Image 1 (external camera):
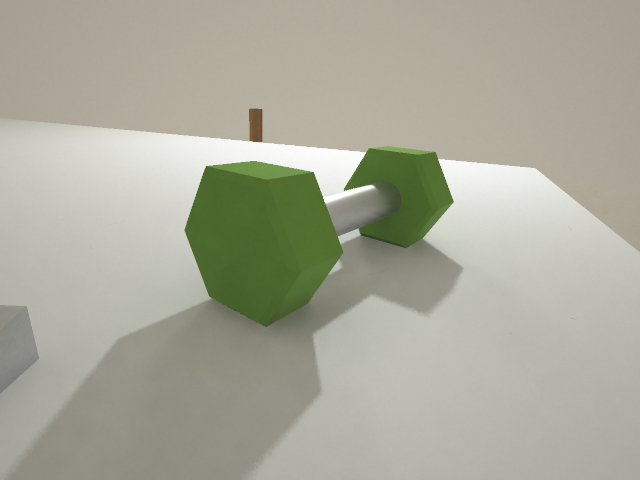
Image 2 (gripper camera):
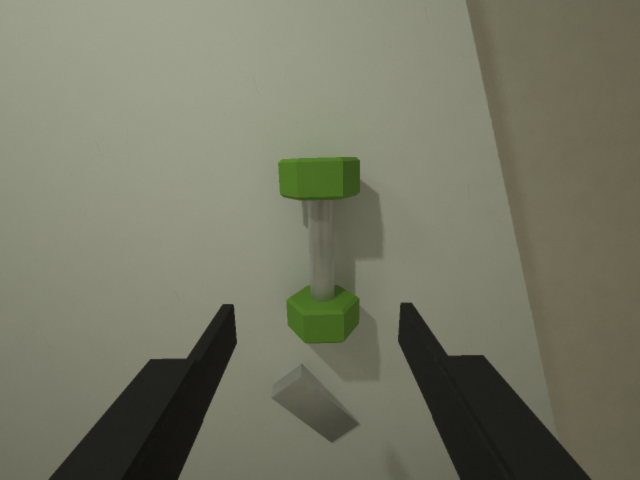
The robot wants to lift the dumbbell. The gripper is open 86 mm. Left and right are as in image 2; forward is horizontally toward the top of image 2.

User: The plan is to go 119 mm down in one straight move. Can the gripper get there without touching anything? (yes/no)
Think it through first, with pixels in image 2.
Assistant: Path of the gripper's tip: (317, 322) to (317, 255)
Height above the table: 167 mm to 47 mm
Nothing is in the way.
Answer: yes
